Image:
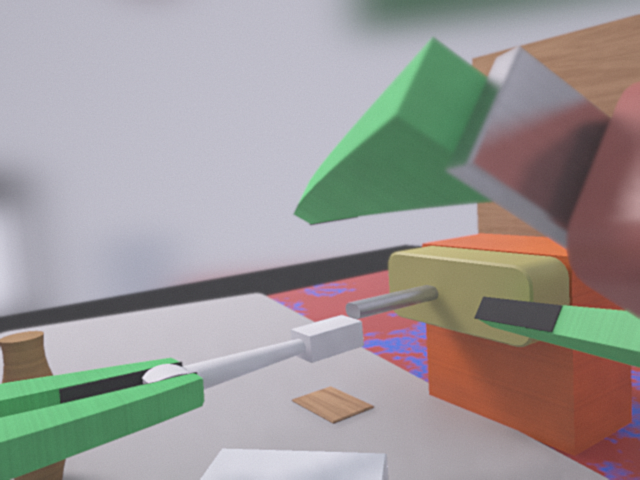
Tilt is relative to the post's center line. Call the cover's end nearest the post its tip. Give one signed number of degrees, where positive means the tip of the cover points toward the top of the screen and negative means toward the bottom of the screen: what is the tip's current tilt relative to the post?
2
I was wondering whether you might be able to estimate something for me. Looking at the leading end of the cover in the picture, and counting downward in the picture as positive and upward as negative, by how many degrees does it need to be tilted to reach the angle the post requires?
+2°
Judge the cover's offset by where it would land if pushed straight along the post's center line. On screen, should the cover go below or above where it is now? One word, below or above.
above
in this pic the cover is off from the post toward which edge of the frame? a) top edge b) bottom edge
b
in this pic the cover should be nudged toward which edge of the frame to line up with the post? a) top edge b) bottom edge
a
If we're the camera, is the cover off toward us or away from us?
away from us
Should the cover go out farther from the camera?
No
